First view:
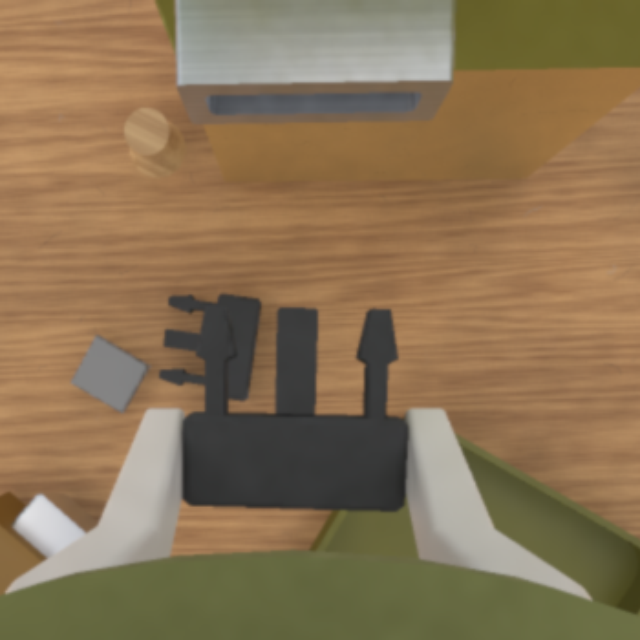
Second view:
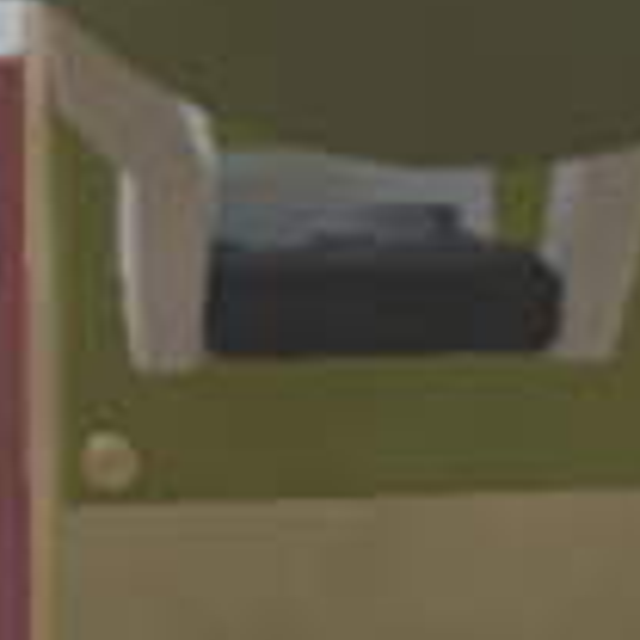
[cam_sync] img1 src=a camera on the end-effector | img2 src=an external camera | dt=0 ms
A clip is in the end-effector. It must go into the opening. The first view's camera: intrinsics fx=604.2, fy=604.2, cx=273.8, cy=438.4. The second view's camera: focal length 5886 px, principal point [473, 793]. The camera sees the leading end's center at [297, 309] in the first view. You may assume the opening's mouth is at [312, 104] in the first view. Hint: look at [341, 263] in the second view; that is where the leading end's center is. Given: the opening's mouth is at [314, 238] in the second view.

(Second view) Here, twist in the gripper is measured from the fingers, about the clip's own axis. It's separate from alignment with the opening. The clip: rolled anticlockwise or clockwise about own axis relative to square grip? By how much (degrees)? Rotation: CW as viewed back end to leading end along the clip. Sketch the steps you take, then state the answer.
Across its leading end, its midline runs from [205, 266] to [475, 260]
Square in the fingers, that would run from [205, 266] to [475, 260]
So it's rolled about 0°
Answer: 0°

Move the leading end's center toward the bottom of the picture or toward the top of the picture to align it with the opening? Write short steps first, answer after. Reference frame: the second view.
Leading end at [341, 263], opening at [314, 238]
Gap along the axis ≈ 31.8 mm
Pushed straight in, it lands at [294, 219]
Its miss has a component of 19.2 px toward the top of the picture
Scale that way ≈ 8.9 px/mm
Offset = 19.2 / 8.9 = 2.2 mm
Answer: Down

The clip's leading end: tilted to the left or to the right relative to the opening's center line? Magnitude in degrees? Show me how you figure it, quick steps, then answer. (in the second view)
Leading end at [341, 263]
30 mm back along its center line: [383, 309]
If it were straight, that would be at [389, 309]
The difference has a component of 6.3 px to the left
At about 9.71 px/mm, that's 6.3 / 9.71 = 0.6 mm
Its back end leans asin(0.6 / 30) = 1° that way, so its leading end points to the right
Answer: 1° right

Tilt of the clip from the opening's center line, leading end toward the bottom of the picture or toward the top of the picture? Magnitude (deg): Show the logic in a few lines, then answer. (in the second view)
Leading end at [341, 263]
30 mm back along its center line: [383, 309]
If it were straight, that would be at [389, 309]
The difference has a component of 0.3 px toward the top of the picture
At about 9.75 px/mm, that's 0.3 / 9.75 = 0.0 mm
Its back end leans asin(0.0 / 30) = 0° that way
Answer: 0°
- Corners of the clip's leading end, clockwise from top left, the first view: [204, 305], [391, 308], [385, 312], [210, 309]
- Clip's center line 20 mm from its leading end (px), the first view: [294, 433]
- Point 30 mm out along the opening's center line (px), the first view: [311, 298]
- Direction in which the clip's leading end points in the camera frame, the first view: [0.02, -0.99, -0.12]
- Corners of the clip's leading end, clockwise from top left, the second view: [205, 236], [475, 231], [475, 290], [205, 296]
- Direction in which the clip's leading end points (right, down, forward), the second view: [-0.16, -0.24, 0.96]
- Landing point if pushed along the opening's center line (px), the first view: [298, 98]

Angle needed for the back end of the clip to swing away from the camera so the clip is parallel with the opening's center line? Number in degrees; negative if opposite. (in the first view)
0
